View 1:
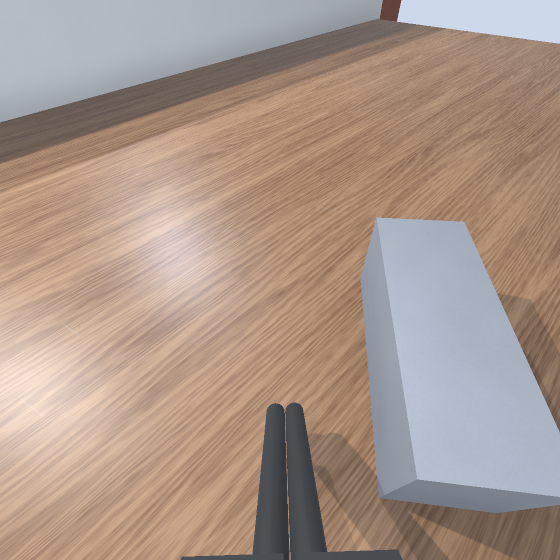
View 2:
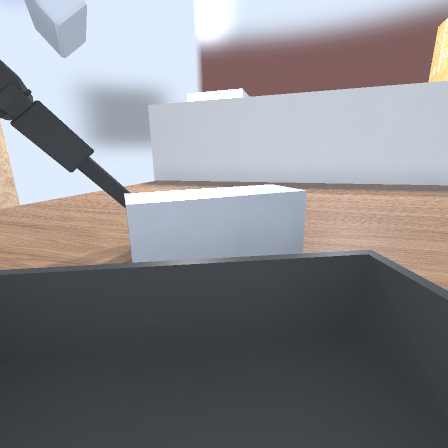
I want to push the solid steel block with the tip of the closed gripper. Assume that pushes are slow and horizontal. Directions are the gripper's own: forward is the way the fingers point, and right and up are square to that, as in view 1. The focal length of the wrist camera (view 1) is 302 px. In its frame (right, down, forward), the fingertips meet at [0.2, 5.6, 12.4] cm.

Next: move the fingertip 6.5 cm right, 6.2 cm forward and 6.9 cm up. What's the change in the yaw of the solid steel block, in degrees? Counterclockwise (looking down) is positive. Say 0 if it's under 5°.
-11

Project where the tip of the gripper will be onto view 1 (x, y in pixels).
[385, 252]

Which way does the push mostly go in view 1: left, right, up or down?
up

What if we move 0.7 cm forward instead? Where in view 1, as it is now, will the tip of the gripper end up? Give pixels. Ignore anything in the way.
[284, 408]

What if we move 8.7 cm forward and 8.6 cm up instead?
[278, 234]
